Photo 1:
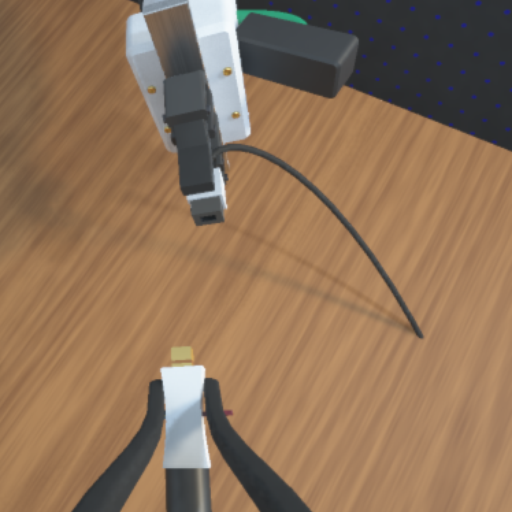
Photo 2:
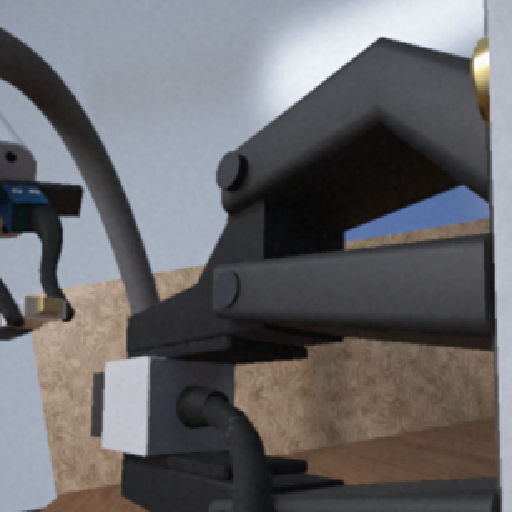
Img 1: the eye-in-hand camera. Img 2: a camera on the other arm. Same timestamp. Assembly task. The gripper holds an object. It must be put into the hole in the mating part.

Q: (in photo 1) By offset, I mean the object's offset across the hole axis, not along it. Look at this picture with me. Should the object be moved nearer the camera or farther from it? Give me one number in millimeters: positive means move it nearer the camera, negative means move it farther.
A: -31.9 mm
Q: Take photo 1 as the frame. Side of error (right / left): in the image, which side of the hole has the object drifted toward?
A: Left
